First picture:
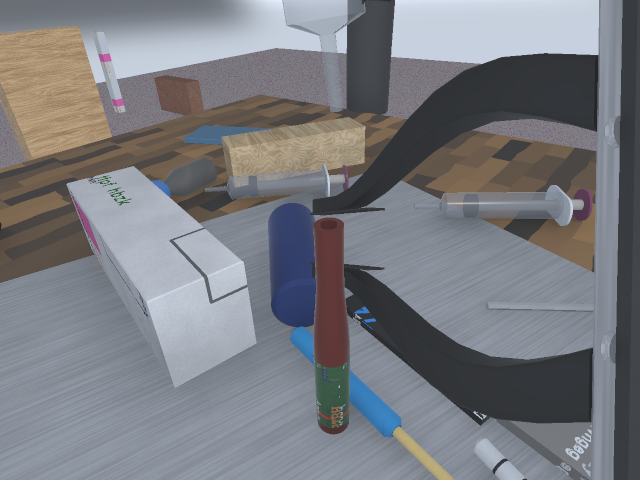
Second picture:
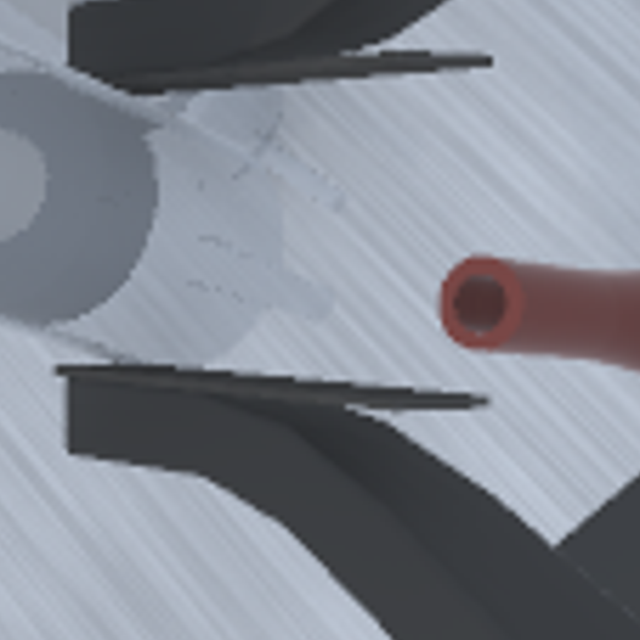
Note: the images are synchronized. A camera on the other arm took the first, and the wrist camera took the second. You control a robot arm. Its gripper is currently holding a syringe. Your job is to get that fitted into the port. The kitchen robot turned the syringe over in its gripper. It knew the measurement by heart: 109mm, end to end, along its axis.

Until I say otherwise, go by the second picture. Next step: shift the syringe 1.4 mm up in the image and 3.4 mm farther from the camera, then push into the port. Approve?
Not yet. Swing the syringe's rear end 8° down in the image and 3° farther from the camera, pivoting on its tip. Then make that move, and slide it straight in.
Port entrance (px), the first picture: [328, 224]
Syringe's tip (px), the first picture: [336, 110]
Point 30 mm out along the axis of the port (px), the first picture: [326, 113]
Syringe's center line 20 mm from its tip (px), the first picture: [325, 16]
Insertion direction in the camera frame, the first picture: [0.04, 0.84, 0.54]
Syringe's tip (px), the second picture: [317, 303]
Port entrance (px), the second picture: [480, 303]
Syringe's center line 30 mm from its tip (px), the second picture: [91, 220]
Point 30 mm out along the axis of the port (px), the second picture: [281, 281]
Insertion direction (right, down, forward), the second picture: [0.64, 0.07, 0.77]
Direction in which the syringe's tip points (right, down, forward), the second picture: [0.58, 0.20, 0.79]
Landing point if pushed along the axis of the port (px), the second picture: [512, 323]
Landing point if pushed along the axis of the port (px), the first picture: [337, 219]
